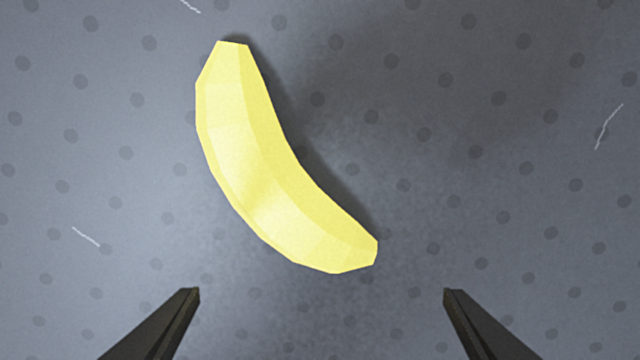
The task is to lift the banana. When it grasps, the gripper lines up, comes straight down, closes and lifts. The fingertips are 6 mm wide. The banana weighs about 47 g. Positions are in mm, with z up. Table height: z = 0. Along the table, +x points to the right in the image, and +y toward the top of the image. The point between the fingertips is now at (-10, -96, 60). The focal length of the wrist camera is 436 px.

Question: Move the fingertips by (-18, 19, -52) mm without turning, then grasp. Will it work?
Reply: Yes

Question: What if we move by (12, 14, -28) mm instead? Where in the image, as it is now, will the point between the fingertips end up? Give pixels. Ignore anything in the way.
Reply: (356, 218)

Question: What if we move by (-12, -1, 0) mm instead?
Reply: (281, 298)

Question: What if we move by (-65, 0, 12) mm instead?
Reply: (77, 317)

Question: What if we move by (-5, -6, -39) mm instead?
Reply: (307, 254)

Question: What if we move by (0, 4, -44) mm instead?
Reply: (321, 224)

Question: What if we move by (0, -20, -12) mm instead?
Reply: (321, 329)
